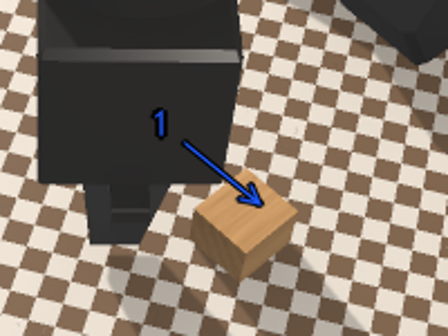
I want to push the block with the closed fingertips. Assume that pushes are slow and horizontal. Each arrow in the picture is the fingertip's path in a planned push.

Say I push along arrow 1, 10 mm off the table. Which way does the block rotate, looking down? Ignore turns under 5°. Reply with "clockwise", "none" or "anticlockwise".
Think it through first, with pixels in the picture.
The push goes from (184, 143) to (259, 203).
In the picture, it goes mostly right.
The center of mass is at (243, 225).
The push's line passes above the center of mass.
Pushing right, above the center of mass, turns it clockwise.
Answer: clockwise
